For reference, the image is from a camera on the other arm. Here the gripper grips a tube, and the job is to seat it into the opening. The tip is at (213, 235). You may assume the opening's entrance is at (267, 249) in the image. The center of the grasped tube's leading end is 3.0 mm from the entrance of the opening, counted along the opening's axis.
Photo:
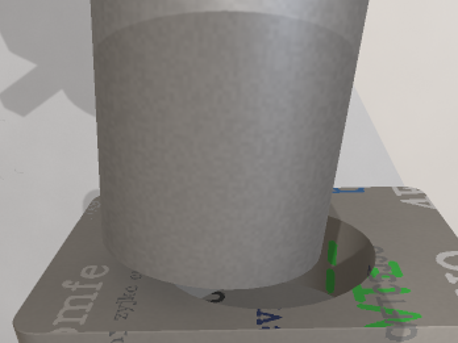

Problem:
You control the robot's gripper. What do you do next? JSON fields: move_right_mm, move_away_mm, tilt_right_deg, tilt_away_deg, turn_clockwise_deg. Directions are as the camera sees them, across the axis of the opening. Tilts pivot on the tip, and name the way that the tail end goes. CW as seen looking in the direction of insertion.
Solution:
{"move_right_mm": 9.0, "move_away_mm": -0.1, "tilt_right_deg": -7, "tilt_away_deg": -2, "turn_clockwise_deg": 0}
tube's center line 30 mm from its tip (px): (227, 37)
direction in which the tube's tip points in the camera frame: [-0.10, 0.85, 0.52]
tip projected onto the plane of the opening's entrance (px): (214, 251)
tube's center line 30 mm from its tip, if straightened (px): (199, 37)
